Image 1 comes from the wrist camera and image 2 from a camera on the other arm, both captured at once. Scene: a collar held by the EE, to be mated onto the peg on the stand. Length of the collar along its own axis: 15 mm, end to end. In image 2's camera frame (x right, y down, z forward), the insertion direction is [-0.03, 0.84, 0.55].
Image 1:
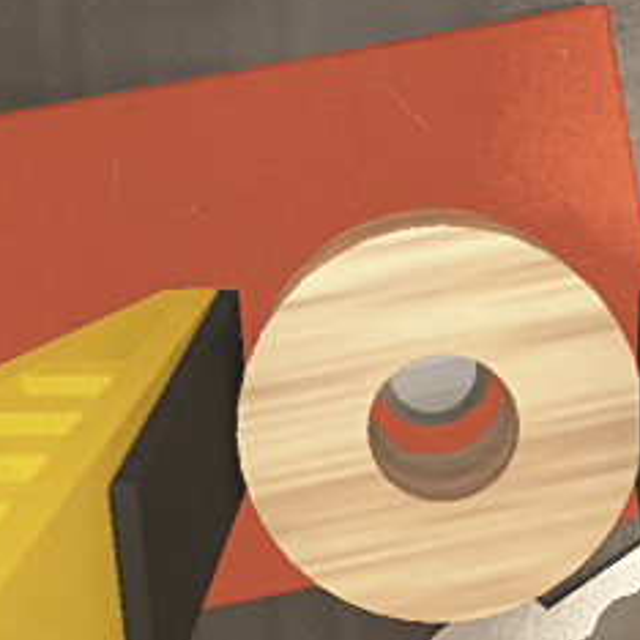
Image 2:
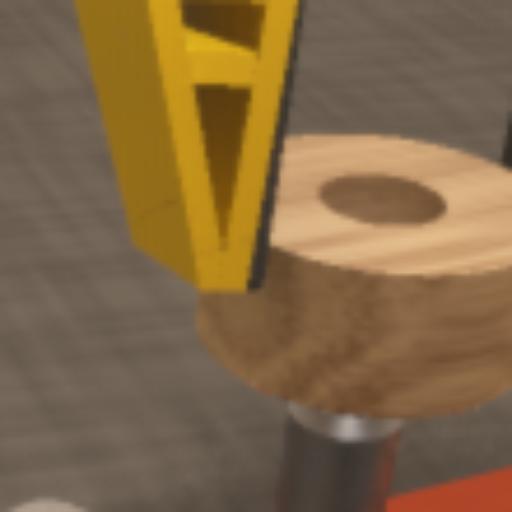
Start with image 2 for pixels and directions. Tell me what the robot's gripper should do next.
It's lined up and straight, so guide it straight on.
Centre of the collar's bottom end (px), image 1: (435, 388)
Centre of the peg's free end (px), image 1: (432, 370)
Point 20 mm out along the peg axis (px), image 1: (443, 420)
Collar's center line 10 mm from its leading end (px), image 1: (440, 414)
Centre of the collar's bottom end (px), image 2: (358, 336)
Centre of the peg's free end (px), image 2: (348, 397)
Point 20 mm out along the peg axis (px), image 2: (379, 219)
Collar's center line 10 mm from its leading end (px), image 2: (373, 247)
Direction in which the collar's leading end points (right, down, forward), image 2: [-0.03, 0.83, 0.55]
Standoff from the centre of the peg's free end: 6.9 mm
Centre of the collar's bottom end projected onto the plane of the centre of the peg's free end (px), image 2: (347, 396)
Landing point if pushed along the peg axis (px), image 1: (431, 372)
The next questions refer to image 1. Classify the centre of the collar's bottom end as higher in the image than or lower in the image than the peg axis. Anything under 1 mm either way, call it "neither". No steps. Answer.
neither
